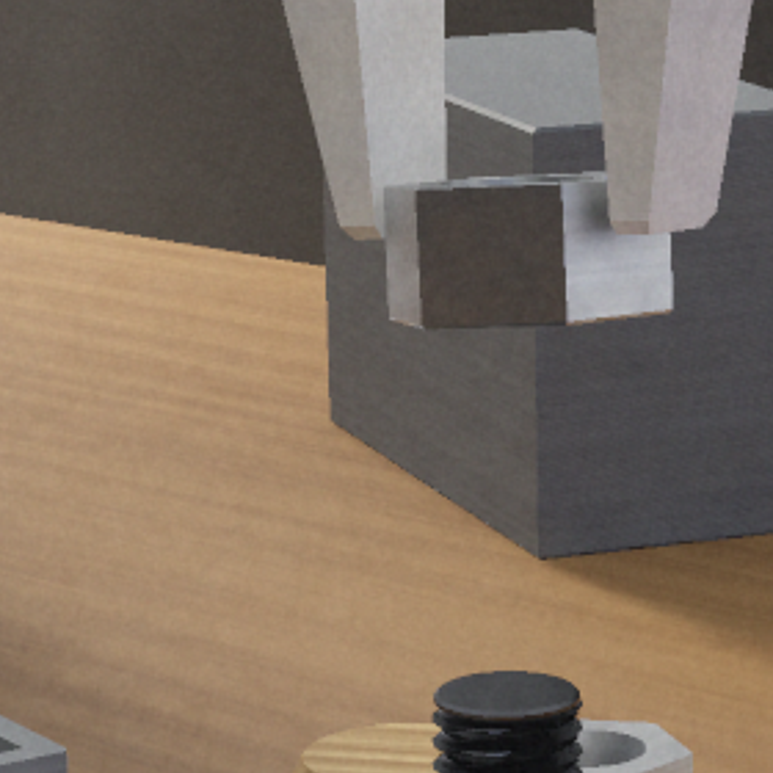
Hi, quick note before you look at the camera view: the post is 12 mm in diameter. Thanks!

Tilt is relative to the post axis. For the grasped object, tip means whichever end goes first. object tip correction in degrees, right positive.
-1.8
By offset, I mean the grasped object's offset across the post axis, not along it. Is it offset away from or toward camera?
Toward
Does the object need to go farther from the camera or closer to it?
Farther from the camera, by 1.5 mm.
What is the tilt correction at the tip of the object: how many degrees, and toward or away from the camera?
7.4° away from the camera
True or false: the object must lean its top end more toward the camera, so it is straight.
True
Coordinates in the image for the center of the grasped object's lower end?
[529, 317]
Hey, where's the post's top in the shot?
[506, 690]
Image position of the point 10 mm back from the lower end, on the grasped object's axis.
[523, 183]
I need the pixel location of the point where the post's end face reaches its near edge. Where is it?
[506, 712]
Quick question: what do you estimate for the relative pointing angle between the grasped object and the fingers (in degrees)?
0.0
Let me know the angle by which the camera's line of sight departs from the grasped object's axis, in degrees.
85.9
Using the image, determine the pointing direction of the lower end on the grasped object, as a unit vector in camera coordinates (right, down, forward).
[0.05, 0.98, 0.19]
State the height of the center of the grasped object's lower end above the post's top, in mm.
29.9
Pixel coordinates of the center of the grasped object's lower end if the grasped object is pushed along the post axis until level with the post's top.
[534, 695]
